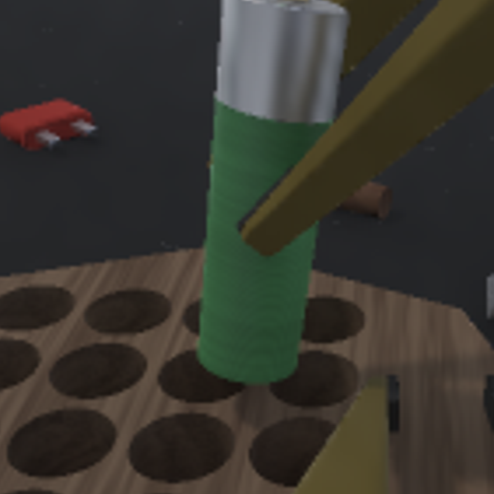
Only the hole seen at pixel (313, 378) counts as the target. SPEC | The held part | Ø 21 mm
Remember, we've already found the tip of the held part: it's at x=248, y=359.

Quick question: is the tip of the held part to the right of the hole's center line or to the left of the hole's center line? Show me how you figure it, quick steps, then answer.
Tip at x=248, y=359, hole at x=313, y=378
Gap along the axis ≈ 9.6 mm
Pushed straight in, it lands at x=251, y=394
Its miss has a component of 62.9 px to the left
Scale that way ≈ 4.47 px/mm
Offset = 62.9 / 4.47 = 14.1 mm
So: left
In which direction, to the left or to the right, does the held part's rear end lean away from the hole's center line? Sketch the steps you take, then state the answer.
Tip at x=248, y=359
50 mm back along its center line: x=274, y=120
If it were straight, that would be at x=222, y=125
The difference has a component of 51.8 px to the right
At about 5.72 px/mm, that's 51.8 / 5.72 = 9.1 mm
Its rear end leans asin(9.1 / 50) = 10° that way, so its tip points to the left
So: right
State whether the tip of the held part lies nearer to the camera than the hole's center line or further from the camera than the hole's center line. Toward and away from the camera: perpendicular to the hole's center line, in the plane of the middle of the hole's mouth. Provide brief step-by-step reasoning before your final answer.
Tip at x=248, y=359, hole at x=313, y=378
Gap along the axis ≈ 9.6 mm
Pushed straight in, it lands at x=251, y=394
Its miss has a component of 11.7 px nearer to the camera
Scale that way ≈ 2.72 px/mm
Offset = 11.7 / 2.72 = 4.3 mm
So: nearer
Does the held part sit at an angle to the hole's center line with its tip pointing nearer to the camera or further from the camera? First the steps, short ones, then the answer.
If it were straight, the held part would be seen about 54° from end-on
It's seen about 60° from end-on
Its rear end leans 60 - 54 = 6° further from the camera, so its tip points nearer to the camera
So: nearer
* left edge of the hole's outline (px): x=266, y=381
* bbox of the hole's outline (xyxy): [266, 350, 360, 407]
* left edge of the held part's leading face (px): x=197, y=354
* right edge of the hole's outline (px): x=360, y=374
